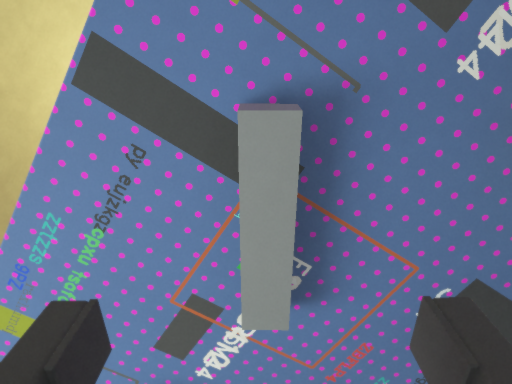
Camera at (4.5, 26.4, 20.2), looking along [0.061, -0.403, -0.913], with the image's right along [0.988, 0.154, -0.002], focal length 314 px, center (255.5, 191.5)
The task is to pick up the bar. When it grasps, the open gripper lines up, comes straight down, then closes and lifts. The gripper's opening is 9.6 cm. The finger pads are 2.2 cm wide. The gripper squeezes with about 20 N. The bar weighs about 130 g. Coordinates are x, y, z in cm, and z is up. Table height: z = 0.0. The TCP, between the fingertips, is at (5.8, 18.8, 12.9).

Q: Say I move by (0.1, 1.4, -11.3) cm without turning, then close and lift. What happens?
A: It's held firmly, and lifts cleanly.
